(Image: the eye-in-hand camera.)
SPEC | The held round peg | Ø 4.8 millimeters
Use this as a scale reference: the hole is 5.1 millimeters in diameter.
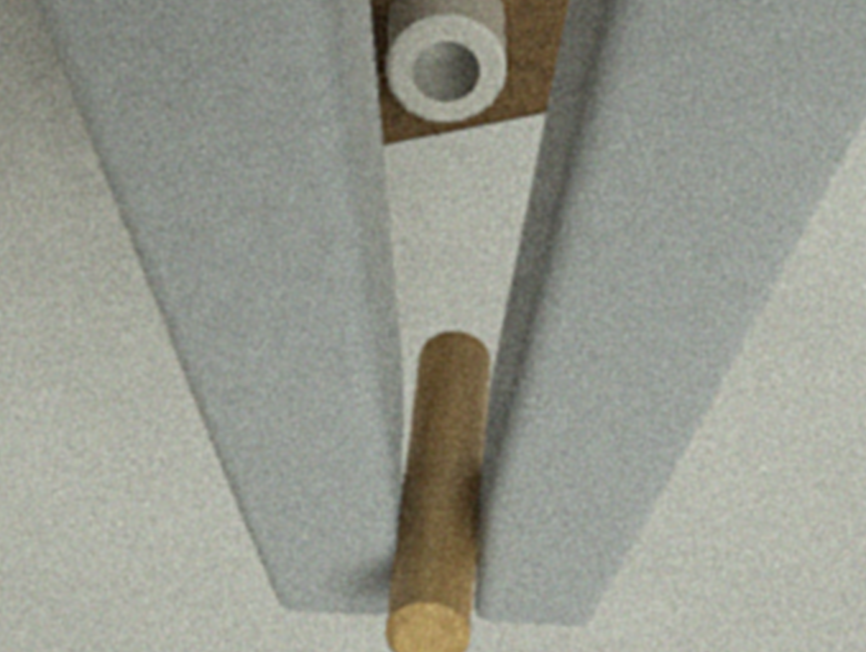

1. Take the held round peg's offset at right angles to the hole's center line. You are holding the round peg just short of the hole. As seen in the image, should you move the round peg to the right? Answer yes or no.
No
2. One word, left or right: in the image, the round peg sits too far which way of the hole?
right
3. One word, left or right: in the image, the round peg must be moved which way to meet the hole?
left
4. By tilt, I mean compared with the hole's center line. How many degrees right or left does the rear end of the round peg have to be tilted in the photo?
3° right.
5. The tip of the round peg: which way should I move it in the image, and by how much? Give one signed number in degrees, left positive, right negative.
3°
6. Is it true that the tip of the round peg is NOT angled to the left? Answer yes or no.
yes
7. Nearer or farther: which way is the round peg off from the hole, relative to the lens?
Farther
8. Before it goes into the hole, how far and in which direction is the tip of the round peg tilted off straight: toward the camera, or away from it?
3° away from the camera
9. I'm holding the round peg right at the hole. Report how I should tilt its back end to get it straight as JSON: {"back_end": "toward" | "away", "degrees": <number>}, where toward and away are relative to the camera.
{"back_end": "away", "degrees": 3}
